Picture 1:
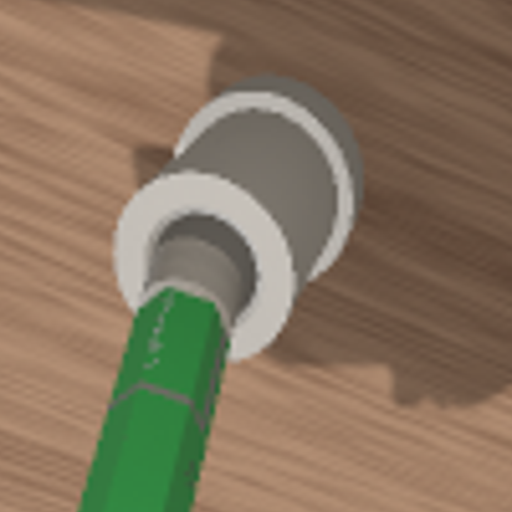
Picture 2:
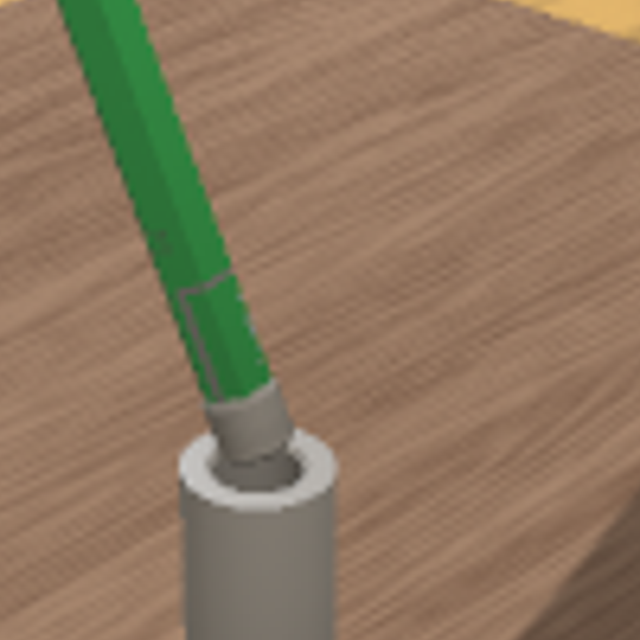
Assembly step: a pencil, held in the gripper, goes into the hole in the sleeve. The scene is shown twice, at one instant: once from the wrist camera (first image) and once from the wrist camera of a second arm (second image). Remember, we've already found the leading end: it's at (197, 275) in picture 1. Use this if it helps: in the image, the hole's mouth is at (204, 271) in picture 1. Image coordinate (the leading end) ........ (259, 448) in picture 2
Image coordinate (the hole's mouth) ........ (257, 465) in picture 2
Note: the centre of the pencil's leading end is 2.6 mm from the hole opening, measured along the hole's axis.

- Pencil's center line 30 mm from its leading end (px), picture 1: (150, 455)
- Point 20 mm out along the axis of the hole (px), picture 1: (164, 323)
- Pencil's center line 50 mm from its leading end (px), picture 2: (133, 103)
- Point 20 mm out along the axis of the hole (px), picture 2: (256, 334)
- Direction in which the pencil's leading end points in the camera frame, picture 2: [0.35, 0.89, 0.28]
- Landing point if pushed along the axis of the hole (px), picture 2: (260, 464)
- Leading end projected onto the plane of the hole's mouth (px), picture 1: (202, 268)
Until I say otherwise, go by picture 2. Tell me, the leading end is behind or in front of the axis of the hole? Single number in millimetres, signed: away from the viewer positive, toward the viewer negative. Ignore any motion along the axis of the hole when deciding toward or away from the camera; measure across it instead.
0.1
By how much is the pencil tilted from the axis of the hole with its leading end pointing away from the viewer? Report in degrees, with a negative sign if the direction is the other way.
-9
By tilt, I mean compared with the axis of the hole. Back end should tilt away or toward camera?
toward
